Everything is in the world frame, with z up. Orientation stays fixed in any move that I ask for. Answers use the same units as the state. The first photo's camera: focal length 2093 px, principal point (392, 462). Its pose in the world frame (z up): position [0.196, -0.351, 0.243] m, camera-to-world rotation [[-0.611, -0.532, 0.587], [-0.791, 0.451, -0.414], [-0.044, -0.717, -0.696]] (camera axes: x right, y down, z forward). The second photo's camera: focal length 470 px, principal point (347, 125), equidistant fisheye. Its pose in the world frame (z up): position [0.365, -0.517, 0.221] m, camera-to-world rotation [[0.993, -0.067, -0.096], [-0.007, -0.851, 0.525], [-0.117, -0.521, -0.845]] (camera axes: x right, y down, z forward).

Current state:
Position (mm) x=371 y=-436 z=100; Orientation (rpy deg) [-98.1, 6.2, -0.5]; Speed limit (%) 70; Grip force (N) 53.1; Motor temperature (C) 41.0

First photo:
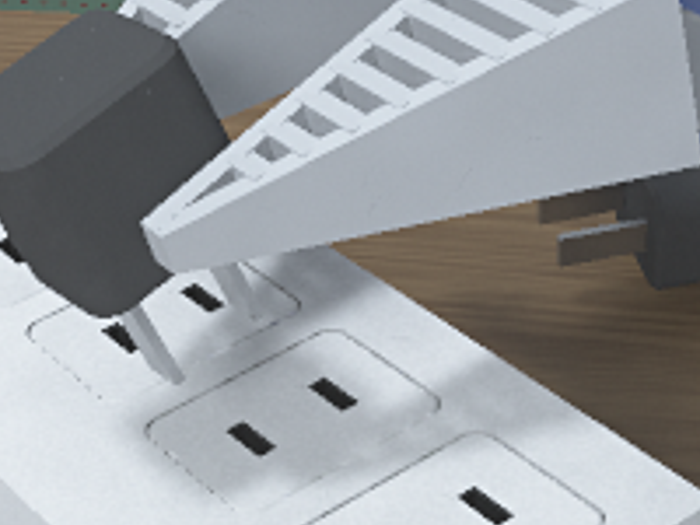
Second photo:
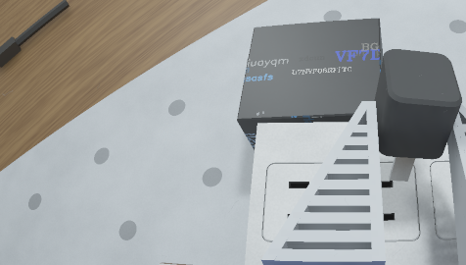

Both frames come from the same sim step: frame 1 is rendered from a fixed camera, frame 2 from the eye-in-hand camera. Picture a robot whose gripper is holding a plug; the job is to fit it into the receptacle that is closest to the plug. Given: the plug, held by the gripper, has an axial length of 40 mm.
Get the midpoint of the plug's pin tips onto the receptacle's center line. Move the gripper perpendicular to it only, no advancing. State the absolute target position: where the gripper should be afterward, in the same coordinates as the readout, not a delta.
x=367 y=-443 z=100
